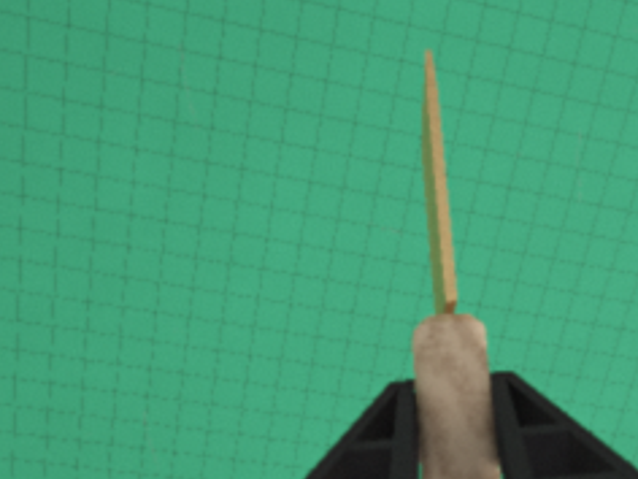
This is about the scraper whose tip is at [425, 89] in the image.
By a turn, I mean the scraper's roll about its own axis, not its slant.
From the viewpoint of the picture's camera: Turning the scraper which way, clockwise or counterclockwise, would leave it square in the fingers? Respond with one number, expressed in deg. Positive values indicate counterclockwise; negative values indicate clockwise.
5
